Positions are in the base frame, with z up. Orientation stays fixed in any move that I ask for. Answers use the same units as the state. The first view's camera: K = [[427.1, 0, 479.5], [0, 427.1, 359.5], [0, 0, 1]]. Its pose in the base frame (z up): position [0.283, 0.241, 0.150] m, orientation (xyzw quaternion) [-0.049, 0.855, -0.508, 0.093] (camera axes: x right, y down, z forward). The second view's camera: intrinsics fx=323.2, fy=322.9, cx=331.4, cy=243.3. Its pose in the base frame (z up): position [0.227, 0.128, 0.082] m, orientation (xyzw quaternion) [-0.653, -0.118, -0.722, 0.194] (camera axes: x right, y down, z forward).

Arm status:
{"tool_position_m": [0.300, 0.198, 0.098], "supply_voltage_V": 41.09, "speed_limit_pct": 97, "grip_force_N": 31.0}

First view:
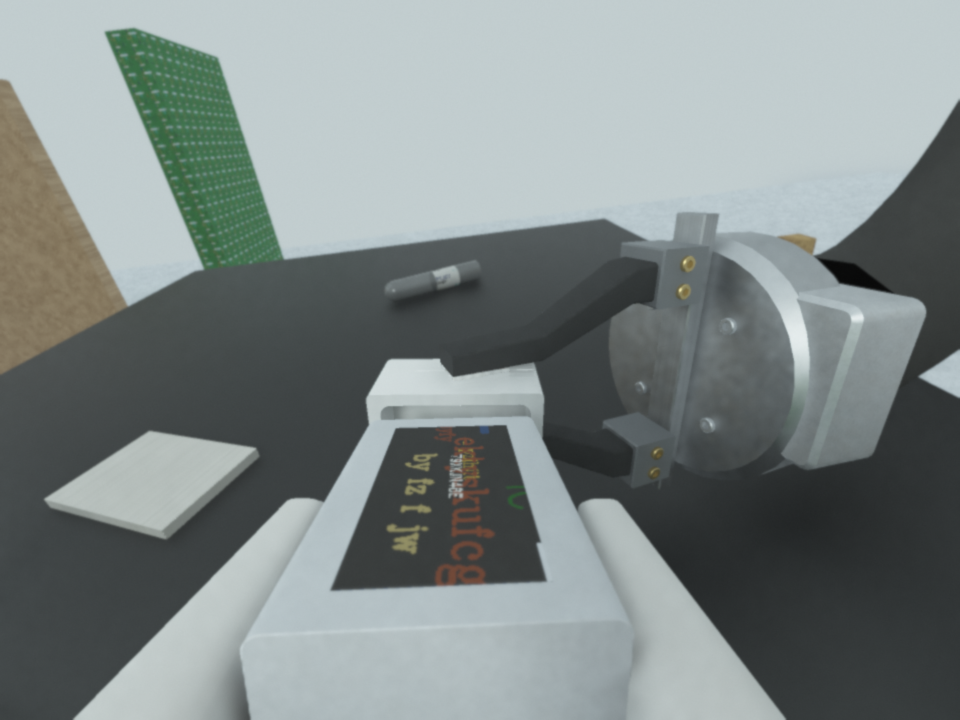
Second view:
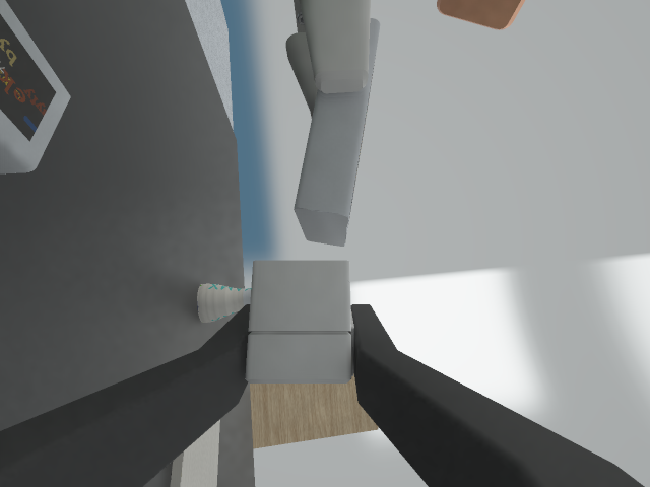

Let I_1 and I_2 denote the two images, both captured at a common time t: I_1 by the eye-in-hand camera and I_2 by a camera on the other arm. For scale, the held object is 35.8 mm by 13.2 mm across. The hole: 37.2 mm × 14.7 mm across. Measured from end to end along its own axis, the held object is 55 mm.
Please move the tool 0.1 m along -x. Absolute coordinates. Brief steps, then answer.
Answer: Now at [0.300, 0.198, 0.098]
Move by [-0.100, 0.000, 0.000]
x: 0.300 - 0.100 = 0.200
y: 0.198 + 0.000 = 0.198
z: 0.098 + 0.000 = 0.098
So: [0.200, 0.198, 0.098]
